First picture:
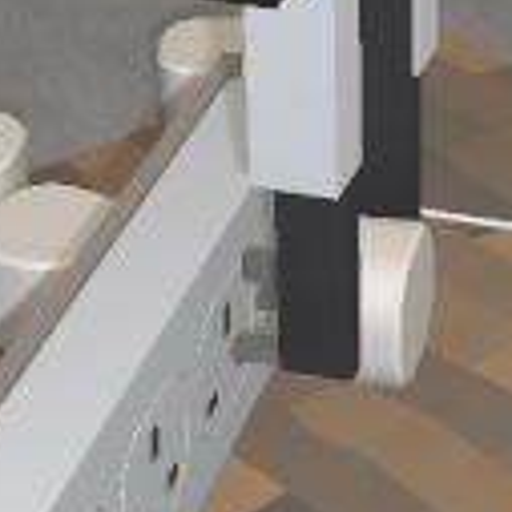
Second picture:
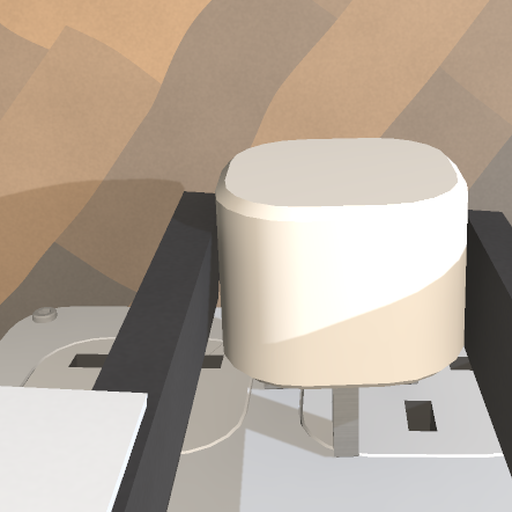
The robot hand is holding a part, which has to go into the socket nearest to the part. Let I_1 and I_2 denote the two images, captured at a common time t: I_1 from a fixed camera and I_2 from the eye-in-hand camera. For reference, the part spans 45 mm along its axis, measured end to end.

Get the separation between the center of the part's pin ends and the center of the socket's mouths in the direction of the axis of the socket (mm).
0 mm

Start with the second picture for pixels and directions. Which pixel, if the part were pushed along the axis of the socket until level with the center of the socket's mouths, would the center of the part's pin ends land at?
(343, 416)

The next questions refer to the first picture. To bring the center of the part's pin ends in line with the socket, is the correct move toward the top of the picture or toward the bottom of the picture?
down

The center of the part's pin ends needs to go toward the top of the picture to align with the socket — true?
no

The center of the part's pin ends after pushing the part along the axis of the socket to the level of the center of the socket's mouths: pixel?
(243, 289)

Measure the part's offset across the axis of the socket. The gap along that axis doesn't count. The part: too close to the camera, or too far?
Too far

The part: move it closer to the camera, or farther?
Closer

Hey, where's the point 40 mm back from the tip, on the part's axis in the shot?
(398, 303)

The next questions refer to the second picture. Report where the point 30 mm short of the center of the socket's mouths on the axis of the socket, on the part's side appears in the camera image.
(421, 236)

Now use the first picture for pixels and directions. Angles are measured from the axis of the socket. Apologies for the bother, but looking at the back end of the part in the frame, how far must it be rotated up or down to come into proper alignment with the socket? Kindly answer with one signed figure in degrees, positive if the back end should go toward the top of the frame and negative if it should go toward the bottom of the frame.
-2°

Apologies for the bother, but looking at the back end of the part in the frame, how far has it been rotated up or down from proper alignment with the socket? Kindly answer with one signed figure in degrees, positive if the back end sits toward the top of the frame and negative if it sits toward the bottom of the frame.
+2°

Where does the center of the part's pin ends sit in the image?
(245, 289)

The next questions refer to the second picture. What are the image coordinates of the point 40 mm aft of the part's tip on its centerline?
(340, 196)

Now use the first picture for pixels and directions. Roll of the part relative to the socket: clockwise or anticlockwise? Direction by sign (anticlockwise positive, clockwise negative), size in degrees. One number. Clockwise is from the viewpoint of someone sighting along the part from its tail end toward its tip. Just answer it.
2

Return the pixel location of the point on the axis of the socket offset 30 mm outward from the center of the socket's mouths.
(342, 361)

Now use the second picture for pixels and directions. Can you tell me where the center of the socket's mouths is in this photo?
(415, 390)

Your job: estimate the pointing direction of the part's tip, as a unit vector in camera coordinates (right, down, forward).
[0.01, 0.97, 0.23]

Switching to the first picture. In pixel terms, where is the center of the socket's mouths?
(227, 345)

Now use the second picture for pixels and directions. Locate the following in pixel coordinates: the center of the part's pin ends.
(343, 414)

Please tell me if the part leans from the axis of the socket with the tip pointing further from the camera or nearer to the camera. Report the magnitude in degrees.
further, 2 degrees
